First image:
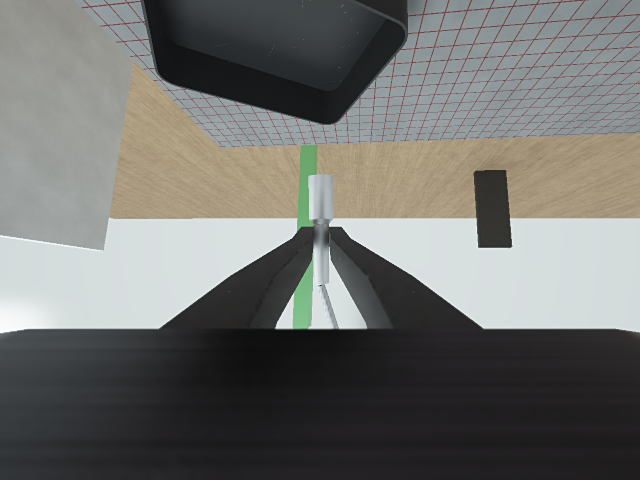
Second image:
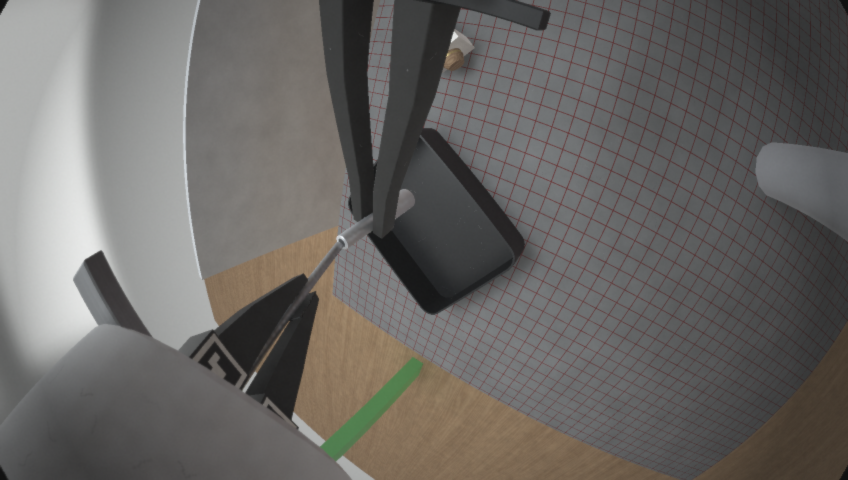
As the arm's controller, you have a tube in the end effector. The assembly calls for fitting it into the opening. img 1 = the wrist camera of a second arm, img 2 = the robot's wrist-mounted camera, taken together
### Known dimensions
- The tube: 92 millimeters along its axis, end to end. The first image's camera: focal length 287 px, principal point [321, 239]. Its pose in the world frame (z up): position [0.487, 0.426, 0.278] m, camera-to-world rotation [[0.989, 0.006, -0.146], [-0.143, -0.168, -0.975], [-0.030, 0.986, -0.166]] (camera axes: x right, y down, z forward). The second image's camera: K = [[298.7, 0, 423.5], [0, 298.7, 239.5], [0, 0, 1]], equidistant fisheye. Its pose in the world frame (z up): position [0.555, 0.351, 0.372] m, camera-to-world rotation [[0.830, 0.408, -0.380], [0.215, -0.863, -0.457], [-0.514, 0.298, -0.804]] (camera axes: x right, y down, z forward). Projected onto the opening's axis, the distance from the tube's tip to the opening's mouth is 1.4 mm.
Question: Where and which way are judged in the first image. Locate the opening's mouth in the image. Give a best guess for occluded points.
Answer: [321, 283]
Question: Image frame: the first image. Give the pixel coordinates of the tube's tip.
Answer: [320, 285]
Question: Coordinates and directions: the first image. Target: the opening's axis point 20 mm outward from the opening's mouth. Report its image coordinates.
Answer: [321, 320]
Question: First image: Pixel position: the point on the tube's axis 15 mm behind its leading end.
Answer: [329, 312]
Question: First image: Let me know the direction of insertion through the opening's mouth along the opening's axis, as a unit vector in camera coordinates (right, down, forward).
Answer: [0.00, -1.00, -0.07]
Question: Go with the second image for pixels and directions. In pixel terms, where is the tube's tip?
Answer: [339, 245]
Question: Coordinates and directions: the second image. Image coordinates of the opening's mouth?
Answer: [341, 242]
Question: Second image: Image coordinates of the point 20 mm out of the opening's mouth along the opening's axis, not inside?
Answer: [312, 263]
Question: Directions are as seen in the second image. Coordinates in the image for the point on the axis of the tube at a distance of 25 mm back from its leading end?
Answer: [314, 277]
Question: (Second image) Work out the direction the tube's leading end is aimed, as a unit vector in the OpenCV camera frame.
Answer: [0.26, -0.57, 0.78]
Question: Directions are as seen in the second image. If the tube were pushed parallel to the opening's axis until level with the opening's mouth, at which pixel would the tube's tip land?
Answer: [341, 243]
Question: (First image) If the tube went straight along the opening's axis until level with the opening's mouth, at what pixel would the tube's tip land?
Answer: [320, 282]
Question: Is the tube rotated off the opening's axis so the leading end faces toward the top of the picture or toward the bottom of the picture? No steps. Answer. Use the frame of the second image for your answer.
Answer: up
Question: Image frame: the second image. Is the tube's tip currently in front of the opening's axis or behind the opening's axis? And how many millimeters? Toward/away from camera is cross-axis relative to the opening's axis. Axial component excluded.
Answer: 1 mm behind
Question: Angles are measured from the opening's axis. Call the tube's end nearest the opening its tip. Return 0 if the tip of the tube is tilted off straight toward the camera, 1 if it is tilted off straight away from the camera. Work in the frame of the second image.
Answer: 1
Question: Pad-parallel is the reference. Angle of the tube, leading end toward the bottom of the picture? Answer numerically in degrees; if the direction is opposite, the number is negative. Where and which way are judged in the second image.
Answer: -8
